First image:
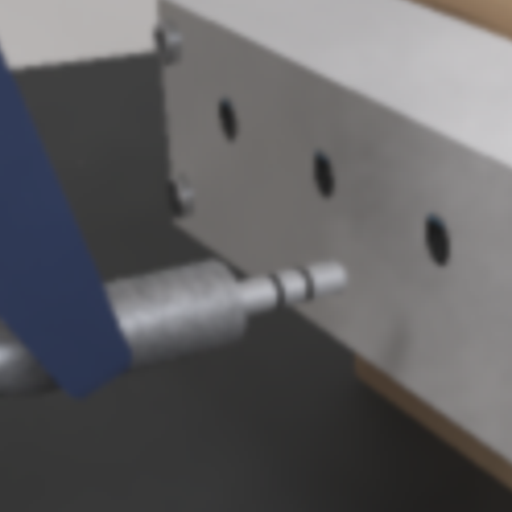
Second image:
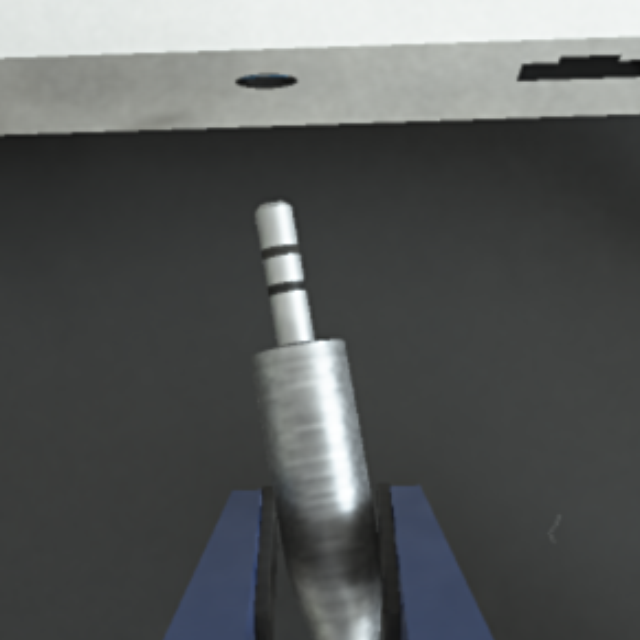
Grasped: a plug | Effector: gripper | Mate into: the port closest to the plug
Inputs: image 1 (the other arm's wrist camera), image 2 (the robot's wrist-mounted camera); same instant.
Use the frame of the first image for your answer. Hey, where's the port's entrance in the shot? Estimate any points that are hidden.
(437, 239)
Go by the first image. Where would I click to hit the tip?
(340, 275)
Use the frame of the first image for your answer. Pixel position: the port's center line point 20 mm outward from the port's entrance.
(261, 270)
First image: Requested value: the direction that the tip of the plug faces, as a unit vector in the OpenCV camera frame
[0.77, -0.24, 0.60]
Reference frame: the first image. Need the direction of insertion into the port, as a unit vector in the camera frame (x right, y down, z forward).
[0.85, -0.20, 0.48]
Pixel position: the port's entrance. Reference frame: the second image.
(266, 81)
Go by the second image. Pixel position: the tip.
(272, 204)
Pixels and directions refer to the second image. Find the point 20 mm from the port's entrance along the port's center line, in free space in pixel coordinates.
(271, 291)
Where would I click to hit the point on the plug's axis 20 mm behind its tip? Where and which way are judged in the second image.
(308, 412)
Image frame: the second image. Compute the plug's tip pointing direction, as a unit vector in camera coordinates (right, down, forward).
[-0.17, -0.98, 0.09]
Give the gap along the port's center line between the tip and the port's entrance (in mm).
11.5 mm
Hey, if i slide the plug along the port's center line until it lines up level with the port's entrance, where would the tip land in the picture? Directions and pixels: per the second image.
(269, 86)
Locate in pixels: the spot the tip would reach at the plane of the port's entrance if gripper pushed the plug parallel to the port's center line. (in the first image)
(438, 257)
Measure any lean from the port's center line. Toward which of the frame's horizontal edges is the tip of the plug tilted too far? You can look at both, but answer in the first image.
Toward the top edge
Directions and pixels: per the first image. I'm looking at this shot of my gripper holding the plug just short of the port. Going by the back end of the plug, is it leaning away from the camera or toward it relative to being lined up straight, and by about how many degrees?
Toward the camera, 8°
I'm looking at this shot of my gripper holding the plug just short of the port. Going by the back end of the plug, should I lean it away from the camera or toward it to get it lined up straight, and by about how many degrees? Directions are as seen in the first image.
Away from the camera, 8°
